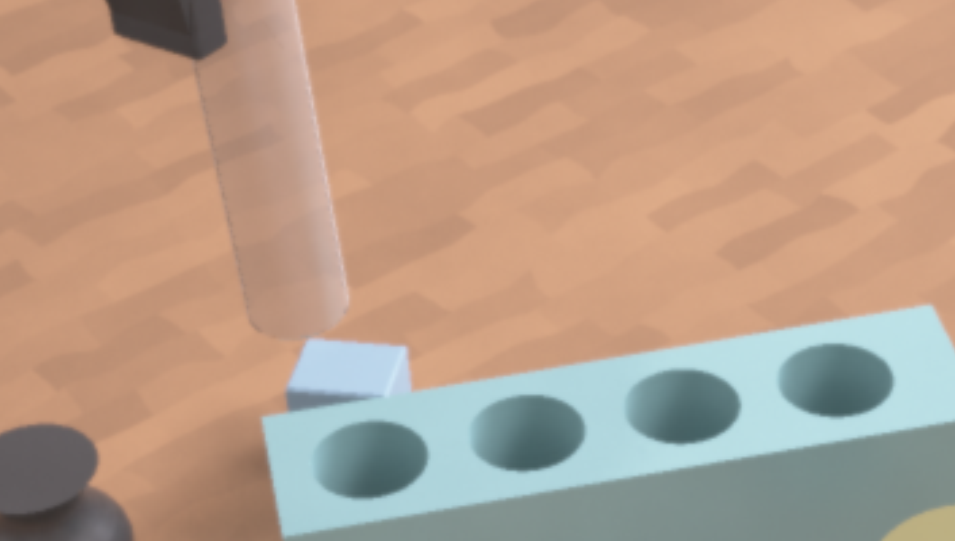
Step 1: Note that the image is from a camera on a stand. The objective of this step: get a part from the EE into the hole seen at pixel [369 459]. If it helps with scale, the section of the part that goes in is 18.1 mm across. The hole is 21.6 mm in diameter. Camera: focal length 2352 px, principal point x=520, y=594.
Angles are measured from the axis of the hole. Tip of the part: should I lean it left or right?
Left.
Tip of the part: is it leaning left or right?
Right.
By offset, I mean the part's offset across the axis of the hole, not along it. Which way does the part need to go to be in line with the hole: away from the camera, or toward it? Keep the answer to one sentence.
It needs to go toward the camera.
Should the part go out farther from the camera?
No
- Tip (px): x=299, y=312
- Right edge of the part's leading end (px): x=344, y=304
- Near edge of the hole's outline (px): x=375, y=498
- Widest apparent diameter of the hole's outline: 119 px
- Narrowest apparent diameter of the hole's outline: 77 px
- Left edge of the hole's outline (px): x=310, y=467
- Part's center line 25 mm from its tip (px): x=275, y=191
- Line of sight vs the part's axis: 55 deg
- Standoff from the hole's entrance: 28.7 mm
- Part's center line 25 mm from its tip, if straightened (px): x=280, y=193
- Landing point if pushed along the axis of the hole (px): x=318, y=436
